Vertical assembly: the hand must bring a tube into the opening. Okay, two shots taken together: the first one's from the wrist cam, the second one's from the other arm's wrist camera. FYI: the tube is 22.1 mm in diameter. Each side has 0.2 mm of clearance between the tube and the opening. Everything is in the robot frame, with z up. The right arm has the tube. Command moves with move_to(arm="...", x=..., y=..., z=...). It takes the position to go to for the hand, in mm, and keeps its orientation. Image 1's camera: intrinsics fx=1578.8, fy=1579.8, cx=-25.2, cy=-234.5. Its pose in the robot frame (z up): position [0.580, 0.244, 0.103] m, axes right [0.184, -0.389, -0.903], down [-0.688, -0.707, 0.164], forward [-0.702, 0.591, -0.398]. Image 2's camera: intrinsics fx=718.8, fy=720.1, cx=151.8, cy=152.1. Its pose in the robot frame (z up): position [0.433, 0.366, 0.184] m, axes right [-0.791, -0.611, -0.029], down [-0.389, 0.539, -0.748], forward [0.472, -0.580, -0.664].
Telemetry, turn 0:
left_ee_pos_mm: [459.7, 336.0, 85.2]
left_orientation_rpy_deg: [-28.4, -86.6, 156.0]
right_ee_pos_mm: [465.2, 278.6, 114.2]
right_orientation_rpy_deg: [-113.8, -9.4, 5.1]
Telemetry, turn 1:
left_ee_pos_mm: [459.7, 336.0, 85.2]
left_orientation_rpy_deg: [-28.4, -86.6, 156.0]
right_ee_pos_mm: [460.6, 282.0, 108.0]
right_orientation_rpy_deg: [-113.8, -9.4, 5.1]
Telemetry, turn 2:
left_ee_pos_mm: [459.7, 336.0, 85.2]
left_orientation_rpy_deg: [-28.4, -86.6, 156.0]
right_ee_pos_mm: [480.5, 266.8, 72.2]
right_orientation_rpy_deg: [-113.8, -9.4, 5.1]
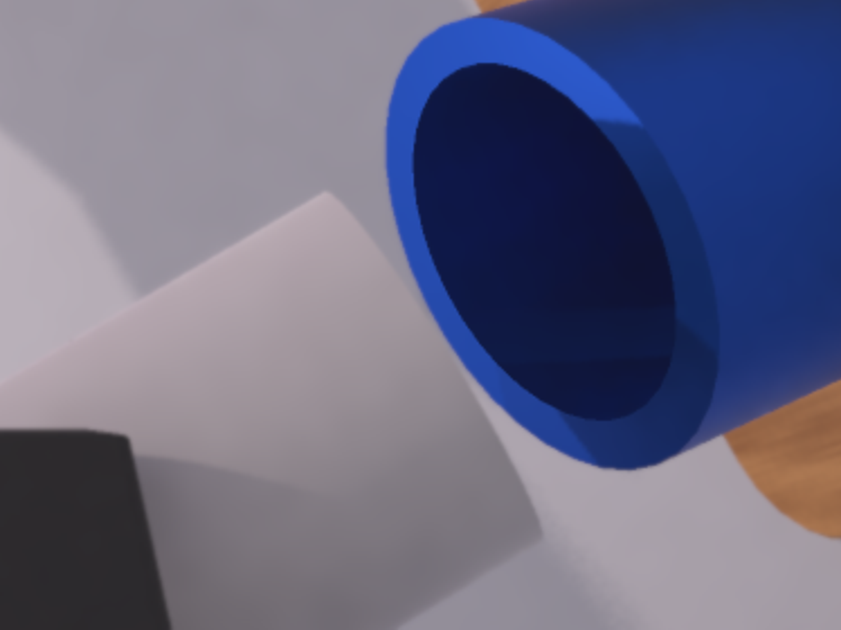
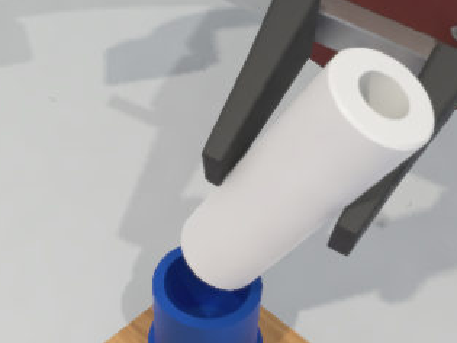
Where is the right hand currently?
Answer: [480.5, 266.8, 72.2]
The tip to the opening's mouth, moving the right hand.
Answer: move_to(arm="right", x=481.8, y=270.9, z=61.5)
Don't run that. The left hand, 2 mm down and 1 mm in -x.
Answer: move_to(arm="left", x=458.7, y=336.0, z=83.2)
